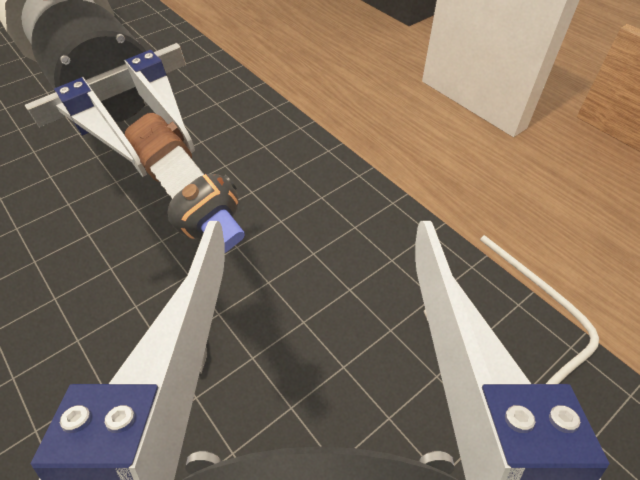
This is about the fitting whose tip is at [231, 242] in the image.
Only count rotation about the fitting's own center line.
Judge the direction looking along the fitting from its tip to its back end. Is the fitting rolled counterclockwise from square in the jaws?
Yes

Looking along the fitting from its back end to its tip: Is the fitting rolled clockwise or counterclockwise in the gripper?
Clockwise

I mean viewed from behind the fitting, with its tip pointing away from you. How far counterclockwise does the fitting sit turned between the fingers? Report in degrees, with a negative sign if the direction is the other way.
-14.2

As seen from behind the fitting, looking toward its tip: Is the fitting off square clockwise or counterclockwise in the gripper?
Clockwise
